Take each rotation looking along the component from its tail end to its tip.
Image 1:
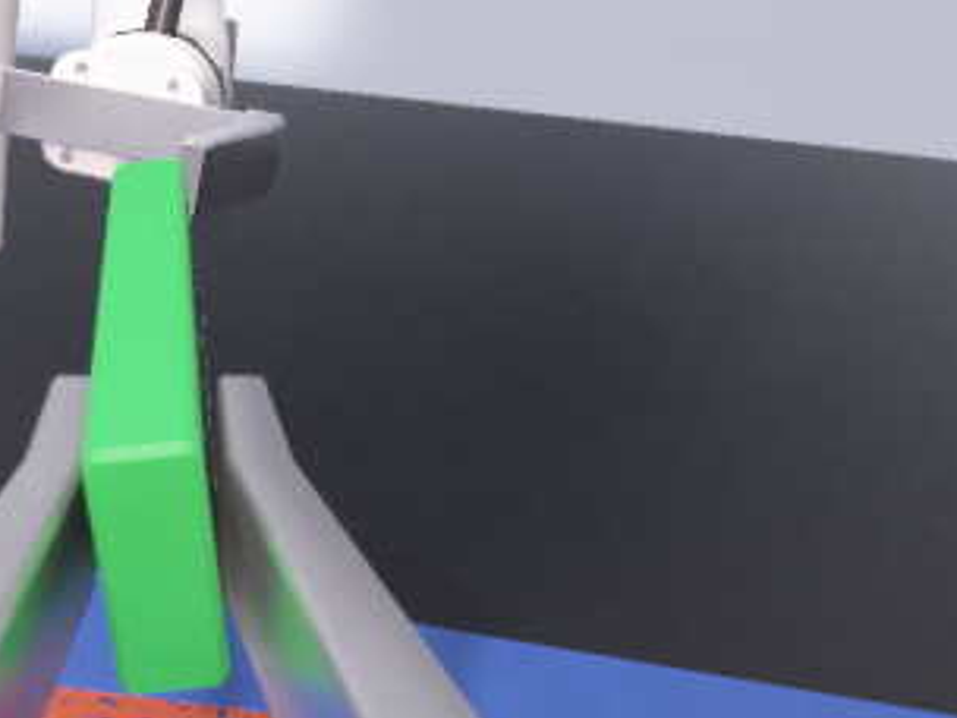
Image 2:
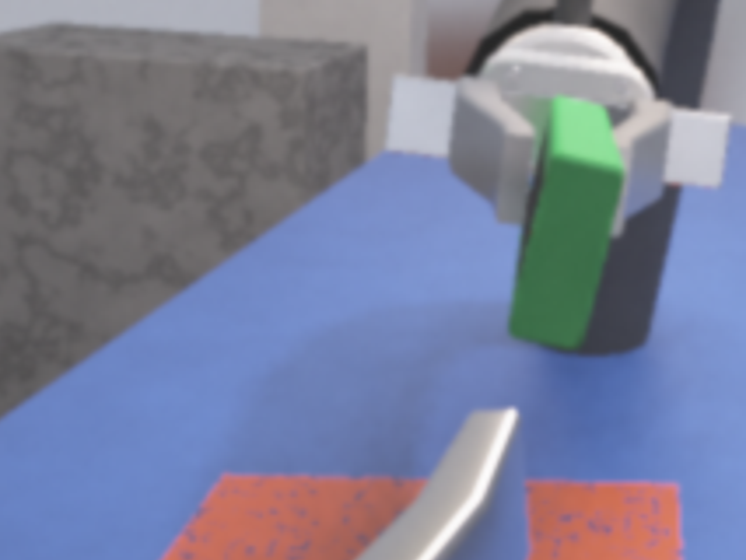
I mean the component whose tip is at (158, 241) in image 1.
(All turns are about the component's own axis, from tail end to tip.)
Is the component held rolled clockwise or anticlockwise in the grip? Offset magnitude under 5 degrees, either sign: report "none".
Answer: anticlockwise
